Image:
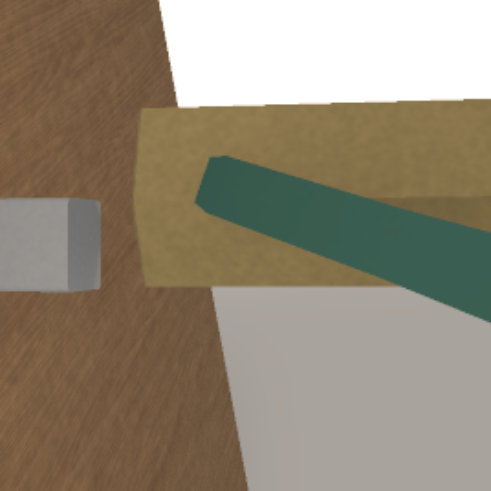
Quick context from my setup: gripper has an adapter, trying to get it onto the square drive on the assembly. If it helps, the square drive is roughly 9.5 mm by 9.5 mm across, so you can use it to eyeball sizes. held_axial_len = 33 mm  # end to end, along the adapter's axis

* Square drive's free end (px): (85, 244)

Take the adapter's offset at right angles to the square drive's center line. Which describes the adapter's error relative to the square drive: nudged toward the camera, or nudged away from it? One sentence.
It's nudged away from the camera.
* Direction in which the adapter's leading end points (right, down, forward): [-0.98, 0.00, 0.19]
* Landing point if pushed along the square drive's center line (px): (89, 196)

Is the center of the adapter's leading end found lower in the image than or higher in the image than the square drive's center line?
Higher

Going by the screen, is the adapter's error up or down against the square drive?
The error is up on the screen.
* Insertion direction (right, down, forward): [-0.96, 0.00, 0.30]

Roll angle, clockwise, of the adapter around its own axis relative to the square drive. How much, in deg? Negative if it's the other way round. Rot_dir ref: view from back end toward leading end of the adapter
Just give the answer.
-5.2

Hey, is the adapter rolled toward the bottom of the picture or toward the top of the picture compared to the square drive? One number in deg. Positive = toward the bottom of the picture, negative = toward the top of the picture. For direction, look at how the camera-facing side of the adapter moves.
+5.2

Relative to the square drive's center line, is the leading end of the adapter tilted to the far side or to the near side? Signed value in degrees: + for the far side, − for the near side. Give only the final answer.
-6.6

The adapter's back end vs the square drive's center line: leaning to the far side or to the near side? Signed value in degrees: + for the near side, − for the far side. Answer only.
-6.6
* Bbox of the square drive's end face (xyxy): [68, 197, 100, 292]
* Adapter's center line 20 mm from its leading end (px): (347, 193)
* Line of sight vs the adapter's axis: 79.1°

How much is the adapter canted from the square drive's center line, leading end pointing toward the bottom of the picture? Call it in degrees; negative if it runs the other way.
+0.1
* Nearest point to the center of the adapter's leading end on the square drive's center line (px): (147, 244)
